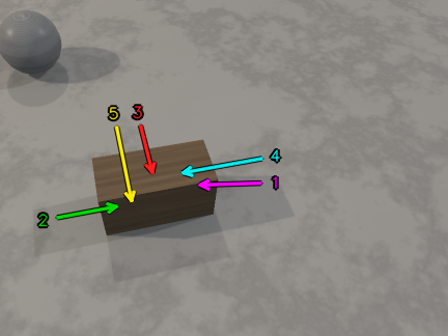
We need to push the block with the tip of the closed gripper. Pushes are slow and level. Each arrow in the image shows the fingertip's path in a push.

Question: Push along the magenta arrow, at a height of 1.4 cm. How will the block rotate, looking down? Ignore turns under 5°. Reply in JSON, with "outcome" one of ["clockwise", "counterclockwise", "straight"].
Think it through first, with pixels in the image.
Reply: The push goes from (260, 183) to (200, 184).
In the image, it goes mostly left.
The center of mass is at (155, 187).
The push's line passes through the center of mass.
Pushing left, through the center of mass, slides it with almost no turn.
Answer: {"outcome": "straight"}
